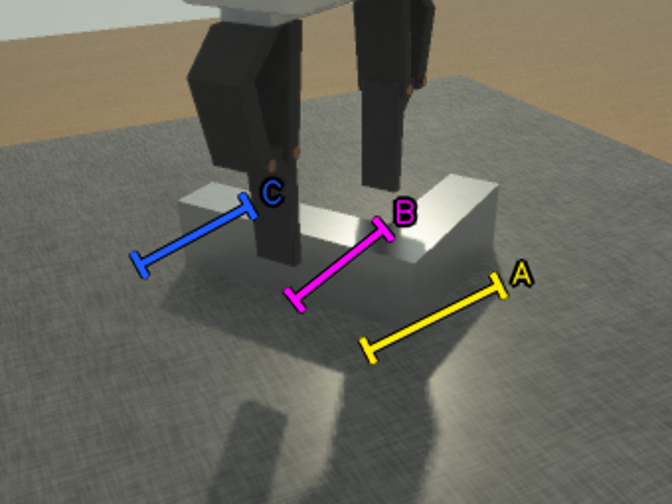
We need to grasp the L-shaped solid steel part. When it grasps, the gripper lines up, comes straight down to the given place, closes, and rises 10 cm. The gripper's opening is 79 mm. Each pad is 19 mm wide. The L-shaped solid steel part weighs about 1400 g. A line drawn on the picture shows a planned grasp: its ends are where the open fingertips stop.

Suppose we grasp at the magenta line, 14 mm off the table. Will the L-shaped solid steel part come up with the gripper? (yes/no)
yes
